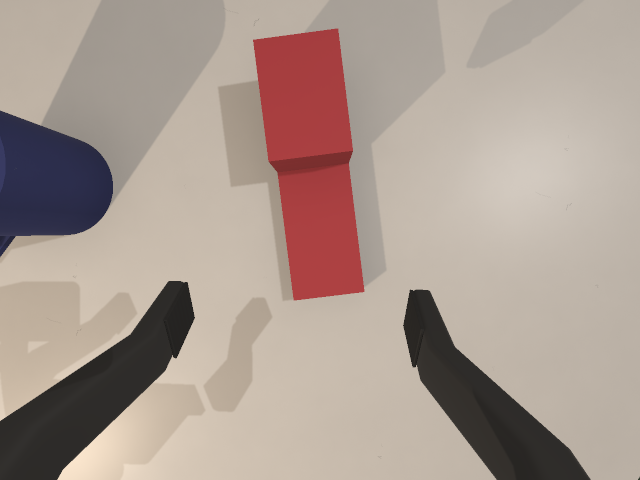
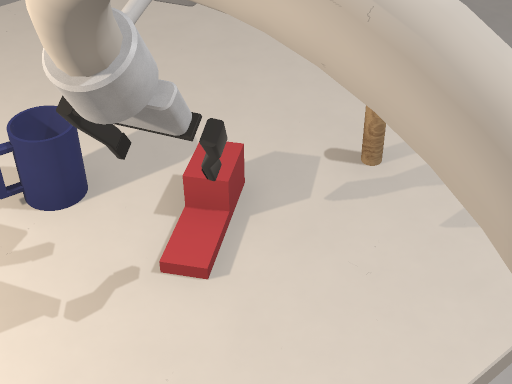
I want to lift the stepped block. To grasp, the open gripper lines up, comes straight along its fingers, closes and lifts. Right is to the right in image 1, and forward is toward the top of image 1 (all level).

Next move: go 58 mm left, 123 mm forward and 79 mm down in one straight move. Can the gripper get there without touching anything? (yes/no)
no
